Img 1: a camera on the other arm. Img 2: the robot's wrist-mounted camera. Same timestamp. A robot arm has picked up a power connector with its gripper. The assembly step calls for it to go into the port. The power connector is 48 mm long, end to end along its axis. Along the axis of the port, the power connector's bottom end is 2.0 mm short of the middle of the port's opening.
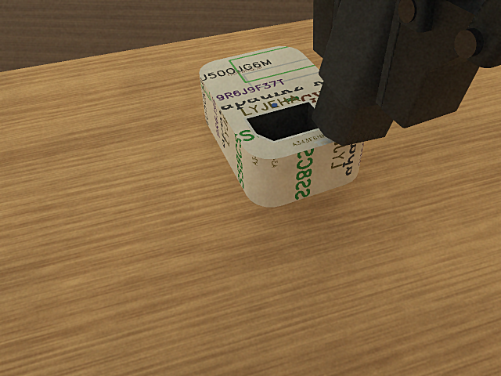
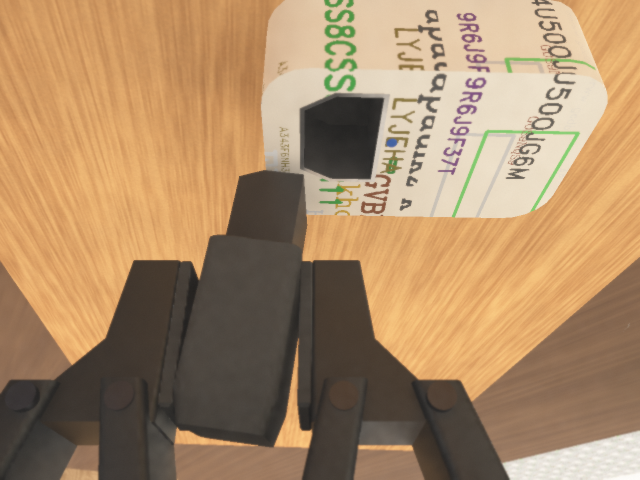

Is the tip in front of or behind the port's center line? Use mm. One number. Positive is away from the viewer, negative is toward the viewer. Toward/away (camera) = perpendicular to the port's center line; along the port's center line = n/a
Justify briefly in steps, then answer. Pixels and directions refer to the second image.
The second image: tip at x=275, y=197, port at x=340, y=141
The first image: tip at x=352, y=127, port at x=287, y=121
Let g be the gap along the axis, d the offset away from the second image's camera, and s the offset to the right in the second image
s ≈ -12.9 mm
In the second image it looks 11.2 mm out along the axis: 0.73 g + 0.68 d + 0.06 s = 11.2
In the first image it looks 19.4 mm across the axis (right is positive): 0.9 d - 0.44 s = 19.4
Solving: g = 2.2 mm, d = 15.2 mm
So: 15.2
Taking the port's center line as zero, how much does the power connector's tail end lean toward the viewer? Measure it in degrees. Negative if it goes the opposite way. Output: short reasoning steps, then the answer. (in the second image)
If it were straight, the power connector would be seen about 53° from end-on
It's seen about 61° from end-on
Its tail end leans 61 - 53 = 8° away from the viewer, so its tip points toward the viewer
So: -8
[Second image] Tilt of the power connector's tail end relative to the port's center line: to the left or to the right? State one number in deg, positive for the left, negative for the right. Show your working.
Tip at x=275, y=197
30 mm back along its center line: x=248, y=335
If it were straight, that would be at x=267, y=329
The difference has a component of 21.2 px to the left
At about 5.45 px/mm, that's 21.2 / 5.45 = 3.9 mm
Its tail end leans asin(3.9 / 30) = 7° that way, so its tip points to the right
So: 7
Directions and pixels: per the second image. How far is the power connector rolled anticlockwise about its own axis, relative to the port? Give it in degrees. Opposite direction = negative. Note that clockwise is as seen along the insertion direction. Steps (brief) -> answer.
Across its tip, its midline runs from x=244, y=194 to x=305, y=201
Matched to the port, that would run from x=244, y=193 to x=305, y=201
So it's rolled about 2° anticlockwise
So: 2
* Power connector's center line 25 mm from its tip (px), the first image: x=383, y=53
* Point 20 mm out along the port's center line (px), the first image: x=288, y=64
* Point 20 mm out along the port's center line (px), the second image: x=343, y=228
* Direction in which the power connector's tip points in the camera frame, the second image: [0.13, -0.90, 0.42]
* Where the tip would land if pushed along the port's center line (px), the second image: x=275, y=190
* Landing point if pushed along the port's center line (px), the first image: x=351, y=132
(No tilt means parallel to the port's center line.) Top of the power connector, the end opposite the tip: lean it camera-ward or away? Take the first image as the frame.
Away
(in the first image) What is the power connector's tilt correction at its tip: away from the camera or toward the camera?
The tip needs 2° toward the camera.
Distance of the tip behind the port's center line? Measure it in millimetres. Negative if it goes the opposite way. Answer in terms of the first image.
-3.0
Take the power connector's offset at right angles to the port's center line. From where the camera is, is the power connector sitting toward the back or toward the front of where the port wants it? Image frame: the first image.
front
